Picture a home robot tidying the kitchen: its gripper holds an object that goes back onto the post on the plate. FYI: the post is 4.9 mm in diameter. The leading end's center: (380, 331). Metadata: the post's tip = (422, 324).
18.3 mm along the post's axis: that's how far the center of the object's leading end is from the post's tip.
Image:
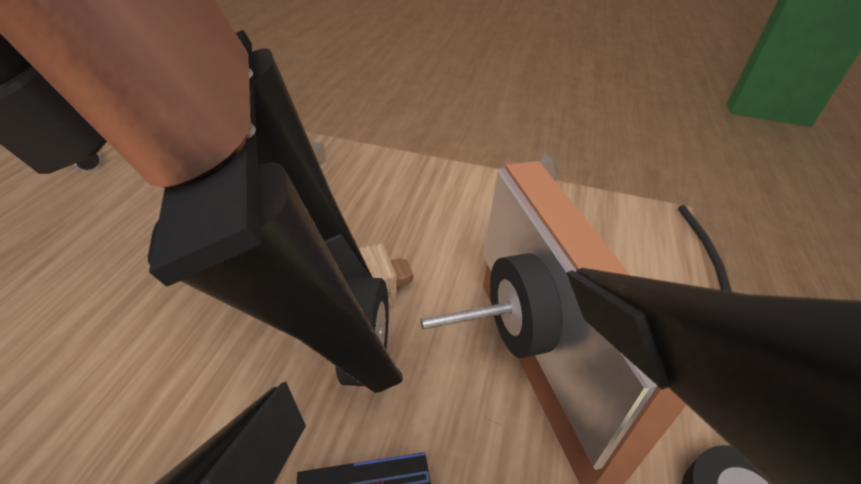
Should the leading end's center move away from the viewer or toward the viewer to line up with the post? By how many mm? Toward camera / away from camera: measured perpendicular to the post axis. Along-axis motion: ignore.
Unclear from this view: probably between 5 mm toward and 5 mm away. I'd look again from closer, or from another side.

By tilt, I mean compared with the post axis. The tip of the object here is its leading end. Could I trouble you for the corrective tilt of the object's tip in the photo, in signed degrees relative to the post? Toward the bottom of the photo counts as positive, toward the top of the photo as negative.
-14°

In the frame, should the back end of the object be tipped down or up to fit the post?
down

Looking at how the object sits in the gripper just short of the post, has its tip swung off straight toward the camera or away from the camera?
Its tip has swung 16° toward the camera.

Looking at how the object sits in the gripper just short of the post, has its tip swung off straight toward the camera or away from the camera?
Its tip has swung 16° toward the camera.

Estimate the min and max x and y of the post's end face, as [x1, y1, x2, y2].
[420, 318, 423, 329]

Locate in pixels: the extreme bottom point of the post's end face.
(423, 329)

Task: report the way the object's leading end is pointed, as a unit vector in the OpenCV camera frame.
[1.00, 0.04, -0.07]

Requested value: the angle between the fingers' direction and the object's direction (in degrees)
74

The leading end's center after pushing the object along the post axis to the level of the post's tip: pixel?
(420, 323)

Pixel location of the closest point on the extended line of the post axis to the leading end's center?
(381, 332)
